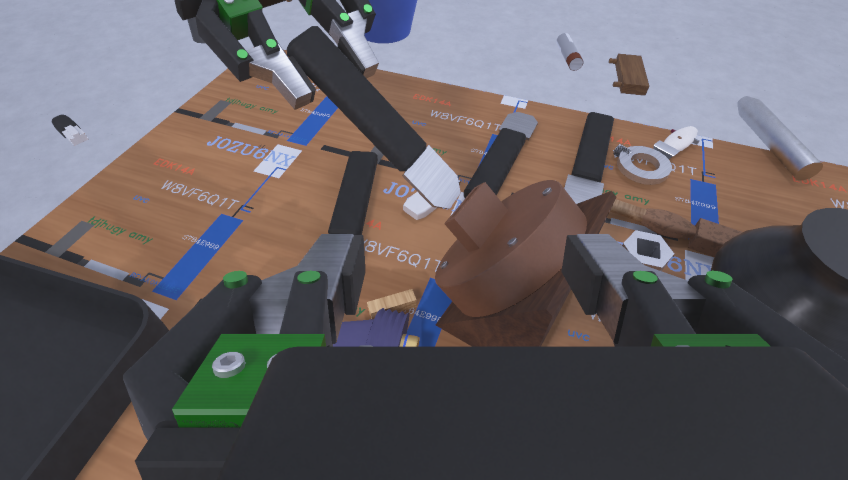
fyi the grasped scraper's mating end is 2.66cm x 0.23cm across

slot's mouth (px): (464, 202)
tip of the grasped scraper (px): (454, 201)
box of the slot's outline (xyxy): [449, 186, 478, 218]
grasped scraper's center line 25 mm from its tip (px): (424, 168)
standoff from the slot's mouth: 3 mm
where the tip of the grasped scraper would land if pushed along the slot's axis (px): (458, 205)
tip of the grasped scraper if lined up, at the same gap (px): (460, 197)
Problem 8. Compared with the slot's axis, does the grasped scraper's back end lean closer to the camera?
yes
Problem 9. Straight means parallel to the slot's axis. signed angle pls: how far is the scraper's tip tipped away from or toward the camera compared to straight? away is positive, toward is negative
+3°
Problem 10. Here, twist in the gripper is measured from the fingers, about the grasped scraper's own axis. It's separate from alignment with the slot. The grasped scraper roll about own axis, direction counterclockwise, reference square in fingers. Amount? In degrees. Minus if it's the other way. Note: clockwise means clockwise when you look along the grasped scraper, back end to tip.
10
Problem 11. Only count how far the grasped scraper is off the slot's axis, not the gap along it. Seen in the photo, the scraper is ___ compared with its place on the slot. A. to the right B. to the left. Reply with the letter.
B
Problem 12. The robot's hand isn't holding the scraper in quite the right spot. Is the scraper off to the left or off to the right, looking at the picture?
It's off to the left.
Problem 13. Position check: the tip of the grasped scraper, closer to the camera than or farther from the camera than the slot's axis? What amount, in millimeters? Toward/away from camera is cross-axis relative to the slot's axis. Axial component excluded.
Unclear from this view: probably between 1 mm farther and 13 mm farther. A closer look or another angle would help.
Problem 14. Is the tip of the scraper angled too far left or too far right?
Too far right
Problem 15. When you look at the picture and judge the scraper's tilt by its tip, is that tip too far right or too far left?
The tip is too far right.
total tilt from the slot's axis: 4°
